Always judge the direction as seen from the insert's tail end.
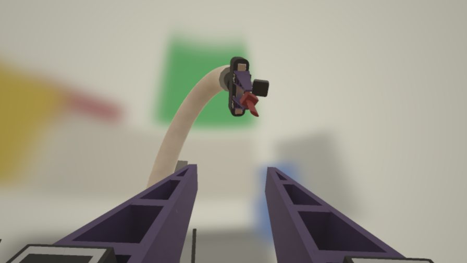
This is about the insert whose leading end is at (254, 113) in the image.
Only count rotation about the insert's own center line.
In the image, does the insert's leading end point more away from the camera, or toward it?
toward
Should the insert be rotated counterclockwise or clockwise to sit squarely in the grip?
clockwise
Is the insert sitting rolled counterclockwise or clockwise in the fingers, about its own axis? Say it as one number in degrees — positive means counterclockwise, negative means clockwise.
31
